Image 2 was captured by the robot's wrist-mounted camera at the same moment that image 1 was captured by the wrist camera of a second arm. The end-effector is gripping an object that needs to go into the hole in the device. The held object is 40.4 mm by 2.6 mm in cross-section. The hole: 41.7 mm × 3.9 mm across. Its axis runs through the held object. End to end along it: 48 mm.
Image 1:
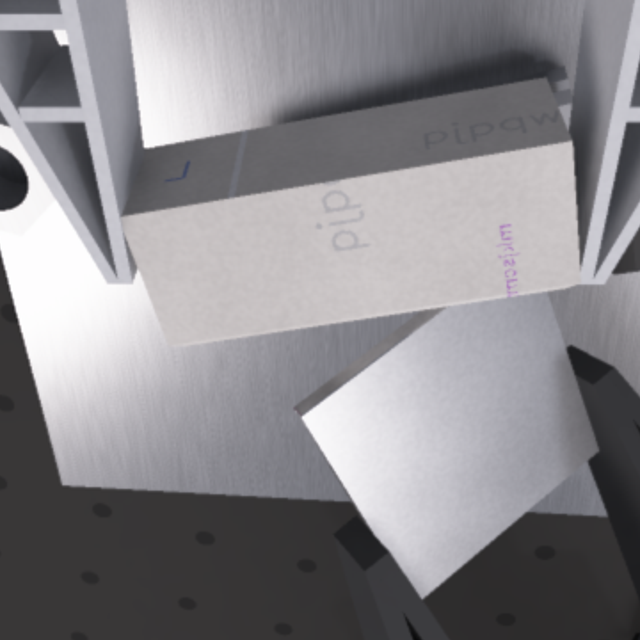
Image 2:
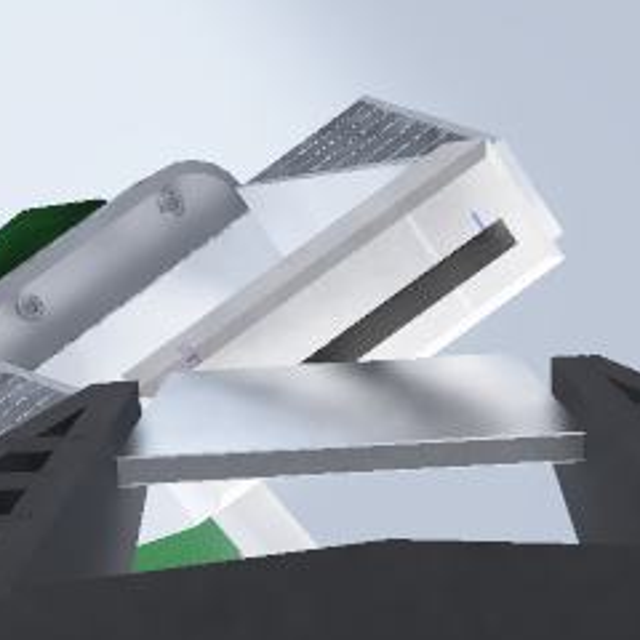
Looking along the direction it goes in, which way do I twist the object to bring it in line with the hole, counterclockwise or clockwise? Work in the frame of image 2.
Twist it 31° counterclockwise.
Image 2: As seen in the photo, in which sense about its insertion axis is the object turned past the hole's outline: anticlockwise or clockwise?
clockwise
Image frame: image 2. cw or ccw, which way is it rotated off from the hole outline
cw
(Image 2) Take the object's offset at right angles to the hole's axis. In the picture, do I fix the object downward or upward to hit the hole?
Fix it upward in the picture.
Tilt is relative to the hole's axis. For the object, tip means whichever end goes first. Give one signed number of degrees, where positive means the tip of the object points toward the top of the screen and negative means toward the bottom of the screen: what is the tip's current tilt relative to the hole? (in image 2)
2
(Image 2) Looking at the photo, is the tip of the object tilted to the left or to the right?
To the right.
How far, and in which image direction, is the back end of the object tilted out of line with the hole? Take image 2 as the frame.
11° to the left
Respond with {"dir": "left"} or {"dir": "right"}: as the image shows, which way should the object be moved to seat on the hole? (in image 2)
{"dir": "right"}
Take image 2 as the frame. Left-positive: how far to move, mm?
-4.9 mm
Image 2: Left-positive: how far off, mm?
4.9 mm
